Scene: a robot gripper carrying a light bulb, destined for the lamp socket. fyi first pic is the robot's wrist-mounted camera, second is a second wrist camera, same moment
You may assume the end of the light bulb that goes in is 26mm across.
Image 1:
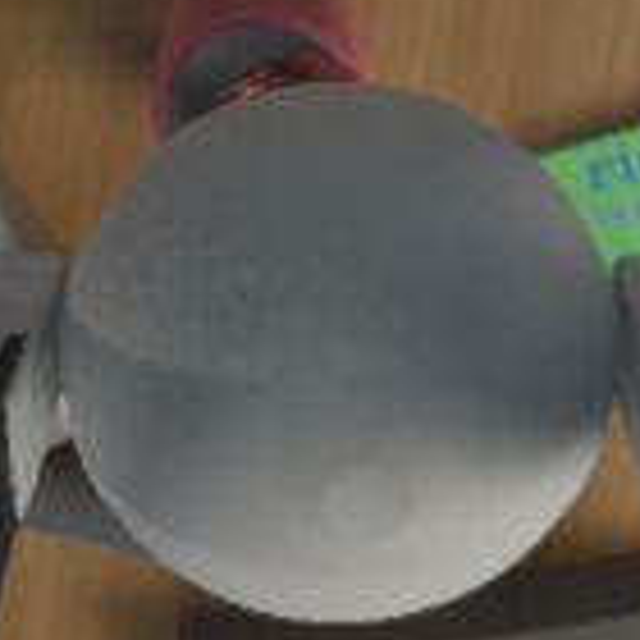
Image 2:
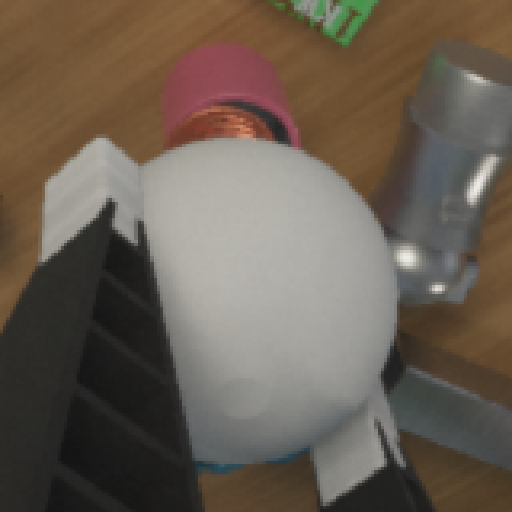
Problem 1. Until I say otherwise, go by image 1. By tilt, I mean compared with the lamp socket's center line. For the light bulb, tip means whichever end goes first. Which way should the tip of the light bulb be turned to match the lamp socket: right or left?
Right
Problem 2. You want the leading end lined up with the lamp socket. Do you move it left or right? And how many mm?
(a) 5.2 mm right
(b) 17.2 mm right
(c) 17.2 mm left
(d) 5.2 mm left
d
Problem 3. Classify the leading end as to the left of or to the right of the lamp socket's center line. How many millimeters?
Right, 5.2 mm
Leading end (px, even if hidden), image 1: (298, 137)
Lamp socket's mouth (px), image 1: (260, 116)
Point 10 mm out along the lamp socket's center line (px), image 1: (260, 143)
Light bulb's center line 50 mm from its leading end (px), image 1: (331, 310)
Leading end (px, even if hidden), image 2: (220, 156)
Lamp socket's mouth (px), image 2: (233, 156)
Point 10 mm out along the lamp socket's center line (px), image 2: (237, 176)
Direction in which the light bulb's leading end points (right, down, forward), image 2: [0.07, -0.48, 0.87]
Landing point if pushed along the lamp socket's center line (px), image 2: (218, 141)
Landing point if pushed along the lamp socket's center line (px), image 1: (297, 116)
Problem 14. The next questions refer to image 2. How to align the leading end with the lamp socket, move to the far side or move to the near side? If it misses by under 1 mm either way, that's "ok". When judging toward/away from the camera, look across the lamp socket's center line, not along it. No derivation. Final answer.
Far side
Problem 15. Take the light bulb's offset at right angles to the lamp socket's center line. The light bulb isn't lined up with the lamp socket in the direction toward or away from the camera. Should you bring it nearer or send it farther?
Farther
